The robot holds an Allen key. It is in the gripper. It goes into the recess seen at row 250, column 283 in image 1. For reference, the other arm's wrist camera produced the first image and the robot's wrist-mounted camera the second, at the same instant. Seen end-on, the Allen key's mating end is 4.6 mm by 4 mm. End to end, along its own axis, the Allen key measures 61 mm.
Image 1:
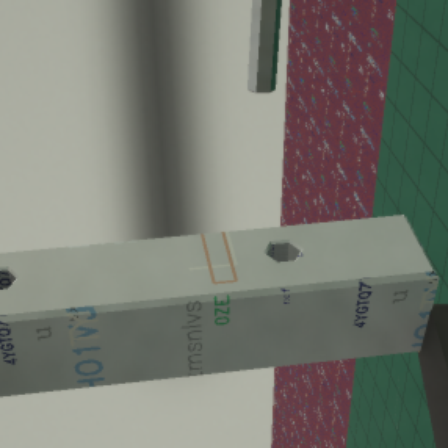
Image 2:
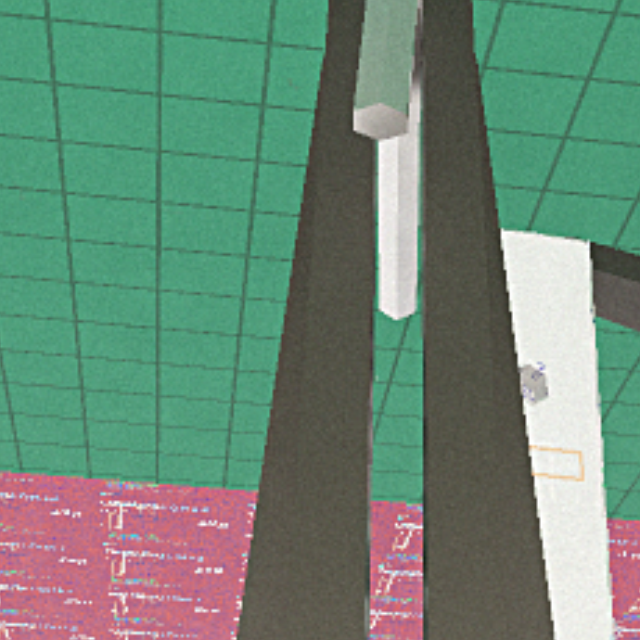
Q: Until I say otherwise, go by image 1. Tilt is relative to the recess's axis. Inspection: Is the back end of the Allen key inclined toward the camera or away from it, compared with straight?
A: The back end is inclined 15° away from the camera.

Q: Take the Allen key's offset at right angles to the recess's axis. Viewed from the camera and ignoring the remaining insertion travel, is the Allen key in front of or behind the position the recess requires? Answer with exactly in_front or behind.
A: behind

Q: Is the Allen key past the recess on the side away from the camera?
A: Yes

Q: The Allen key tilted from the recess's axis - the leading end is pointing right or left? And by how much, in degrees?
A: left, 1°

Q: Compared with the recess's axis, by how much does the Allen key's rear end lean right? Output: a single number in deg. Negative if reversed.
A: 1
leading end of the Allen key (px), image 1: x=261, y=91
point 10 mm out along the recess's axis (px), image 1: x=287, y=196
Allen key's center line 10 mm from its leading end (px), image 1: x=265, y=24
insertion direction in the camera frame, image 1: [0.02, 0.71, 0.71]
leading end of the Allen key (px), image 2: x=398, y=303
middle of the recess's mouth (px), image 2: x=530, y=382
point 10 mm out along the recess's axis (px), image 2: x=557, y=348
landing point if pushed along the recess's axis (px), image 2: x=364, y=362
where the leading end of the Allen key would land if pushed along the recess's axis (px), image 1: x=257, y=176
